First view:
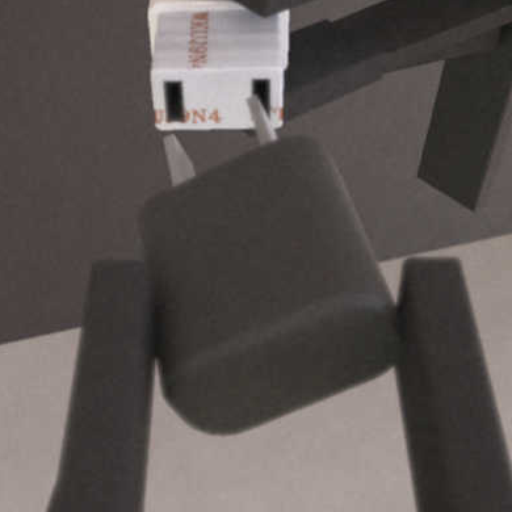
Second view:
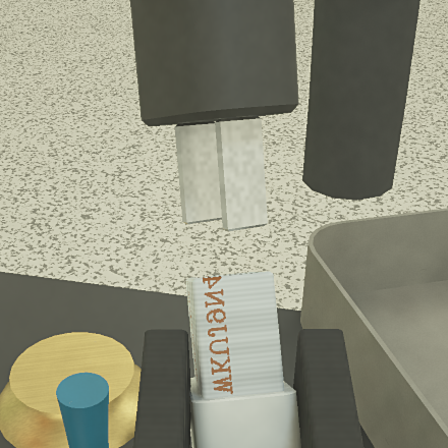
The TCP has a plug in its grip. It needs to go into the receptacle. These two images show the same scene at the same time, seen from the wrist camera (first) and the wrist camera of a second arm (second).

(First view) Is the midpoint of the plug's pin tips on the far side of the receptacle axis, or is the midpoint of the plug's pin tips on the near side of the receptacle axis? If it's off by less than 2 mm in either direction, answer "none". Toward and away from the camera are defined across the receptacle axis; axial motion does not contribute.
none

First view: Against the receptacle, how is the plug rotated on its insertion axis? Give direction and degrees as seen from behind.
Anticlockwise 22.5°

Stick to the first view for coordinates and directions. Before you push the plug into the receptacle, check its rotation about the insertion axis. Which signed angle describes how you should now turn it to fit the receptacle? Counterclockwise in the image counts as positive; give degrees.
-22.5°

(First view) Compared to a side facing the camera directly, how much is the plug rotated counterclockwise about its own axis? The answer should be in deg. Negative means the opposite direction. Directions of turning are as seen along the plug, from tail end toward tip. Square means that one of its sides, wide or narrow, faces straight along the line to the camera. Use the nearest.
+11.8

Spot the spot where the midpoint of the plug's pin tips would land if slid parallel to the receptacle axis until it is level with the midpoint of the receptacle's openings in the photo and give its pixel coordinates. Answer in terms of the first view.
[218, 99]

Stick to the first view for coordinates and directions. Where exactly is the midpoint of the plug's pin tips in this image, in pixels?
[217, 130]

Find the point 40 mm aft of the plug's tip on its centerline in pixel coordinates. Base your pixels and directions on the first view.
[282, 355]

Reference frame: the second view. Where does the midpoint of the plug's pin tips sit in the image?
[223, 225]

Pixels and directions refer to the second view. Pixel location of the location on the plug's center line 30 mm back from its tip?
[207, 9]

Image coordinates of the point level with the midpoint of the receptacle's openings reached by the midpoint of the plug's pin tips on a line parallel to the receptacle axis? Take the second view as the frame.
[227, 274]

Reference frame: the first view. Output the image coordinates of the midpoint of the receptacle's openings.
[217, 100]

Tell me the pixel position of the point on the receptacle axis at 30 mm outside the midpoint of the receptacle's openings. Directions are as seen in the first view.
[213, 248]

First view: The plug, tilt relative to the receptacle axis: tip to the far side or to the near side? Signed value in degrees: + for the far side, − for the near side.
+0.8

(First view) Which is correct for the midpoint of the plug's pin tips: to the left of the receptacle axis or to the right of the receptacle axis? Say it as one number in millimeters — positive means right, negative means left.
+0.2

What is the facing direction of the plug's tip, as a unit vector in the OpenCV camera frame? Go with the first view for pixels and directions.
[-0.16, -0.65, 0.74]

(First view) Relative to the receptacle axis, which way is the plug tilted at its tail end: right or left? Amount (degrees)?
right, 10.9°

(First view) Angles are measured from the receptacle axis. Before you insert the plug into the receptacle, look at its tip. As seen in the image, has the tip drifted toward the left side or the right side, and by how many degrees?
The left side, 10.9 degrees

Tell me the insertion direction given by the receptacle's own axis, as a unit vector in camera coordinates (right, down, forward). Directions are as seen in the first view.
[0.03, -0.67, 0.74]

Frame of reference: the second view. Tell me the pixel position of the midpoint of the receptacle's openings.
[225, 275]

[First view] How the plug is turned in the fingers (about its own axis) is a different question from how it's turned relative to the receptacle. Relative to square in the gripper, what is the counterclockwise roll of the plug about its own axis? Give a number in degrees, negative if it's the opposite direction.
+22.5

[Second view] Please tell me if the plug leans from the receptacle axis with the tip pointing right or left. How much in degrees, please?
left, 1.3°

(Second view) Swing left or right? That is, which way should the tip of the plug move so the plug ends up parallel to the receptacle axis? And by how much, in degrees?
right, 1.3°
